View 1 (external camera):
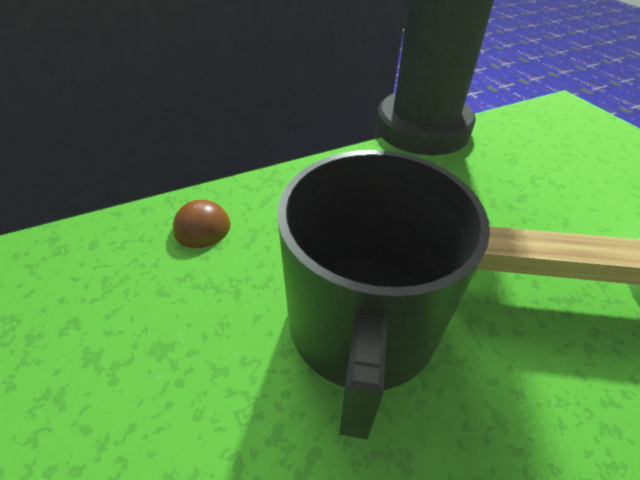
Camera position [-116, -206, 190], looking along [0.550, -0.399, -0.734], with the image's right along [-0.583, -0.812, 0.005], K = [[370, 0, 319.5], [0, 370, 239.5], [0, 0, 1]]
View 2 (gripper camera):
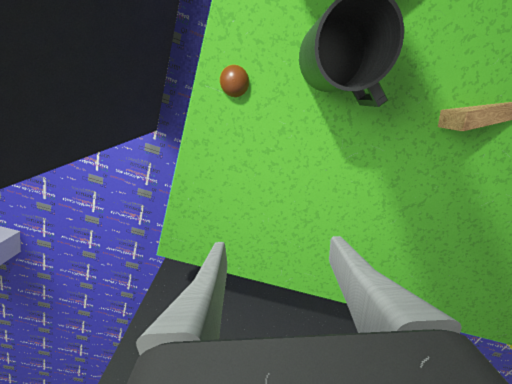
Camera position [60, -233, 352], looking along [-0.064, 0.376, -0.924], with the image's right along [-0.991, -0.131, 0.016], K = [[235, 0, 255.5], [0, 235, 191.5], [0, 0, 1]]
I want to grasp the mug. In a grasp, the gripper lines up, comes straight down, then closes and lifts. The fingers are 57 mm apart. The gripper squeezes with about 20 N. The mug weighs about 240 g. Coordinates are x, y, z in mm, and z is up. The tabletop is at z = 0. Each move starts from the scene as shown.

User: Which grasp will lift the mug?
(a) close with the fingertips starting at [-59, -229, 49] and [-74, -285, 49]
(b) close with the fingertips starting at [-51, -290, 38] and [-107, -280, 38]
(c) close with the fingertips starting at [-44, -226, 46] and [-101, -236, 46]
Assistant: (b)

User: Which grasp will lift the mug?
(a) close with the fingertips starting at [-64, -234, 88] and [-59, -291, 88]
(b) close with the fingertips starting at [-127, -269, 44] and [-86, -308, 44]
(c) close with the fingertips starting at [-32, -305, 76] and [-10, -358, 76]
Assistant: (c)
